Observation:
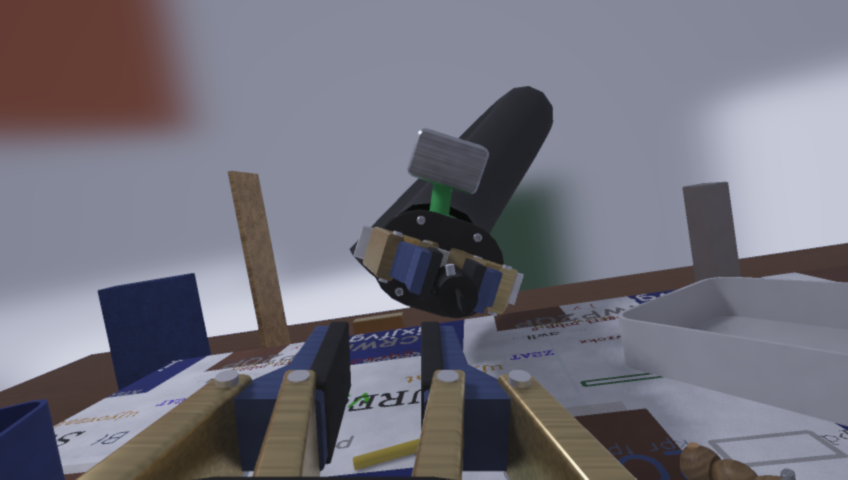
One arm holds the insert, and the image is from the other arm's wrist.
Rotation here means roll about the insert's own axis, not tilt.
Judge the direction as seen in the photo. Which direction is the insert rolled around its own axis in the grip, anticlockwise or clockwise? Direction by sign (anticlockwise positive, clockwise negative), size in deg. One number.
+27

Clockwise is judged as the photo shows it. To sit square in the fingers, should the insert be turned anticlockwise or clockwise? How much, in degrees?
clockwise, 27°

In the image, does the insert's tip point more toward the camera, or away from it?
toward

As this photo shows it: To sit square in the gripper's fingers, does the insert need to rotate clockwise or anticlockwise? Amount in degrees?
clockwise, 27°

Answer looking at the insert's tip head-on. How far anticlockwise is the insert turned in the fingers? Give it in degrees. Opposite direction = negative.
+27
